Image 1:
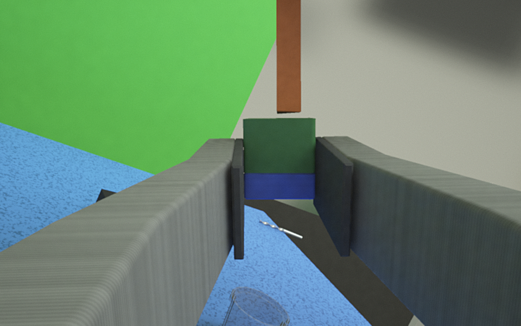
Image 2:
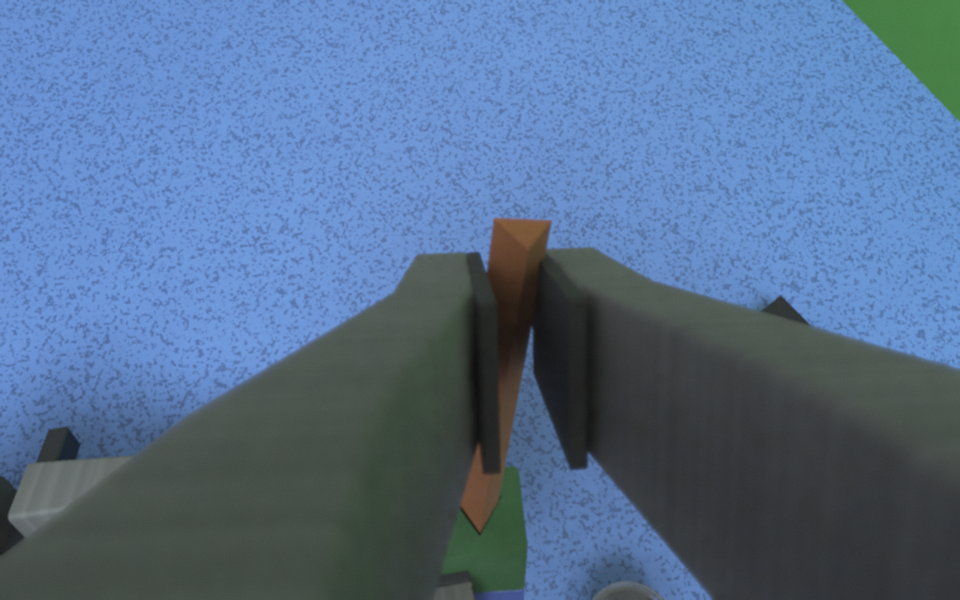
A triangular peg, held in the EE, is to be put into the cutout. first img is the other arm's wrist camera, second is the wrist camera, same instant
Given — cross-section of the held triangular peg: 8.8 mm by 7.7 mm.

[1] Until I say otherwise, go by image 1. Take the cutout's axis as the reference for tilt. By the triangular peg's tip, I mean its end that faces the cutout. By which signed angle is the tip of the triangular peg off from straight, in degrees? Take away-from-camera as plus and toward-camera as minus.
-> -6°
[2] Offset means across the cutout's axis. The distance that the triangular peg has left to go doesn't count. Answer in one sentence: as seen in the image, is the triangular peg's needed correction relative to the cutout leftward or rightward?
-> Its needed correction is leftward.
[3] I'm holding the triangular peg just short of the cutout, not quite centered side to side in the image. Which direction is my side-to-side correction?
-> Leftward.
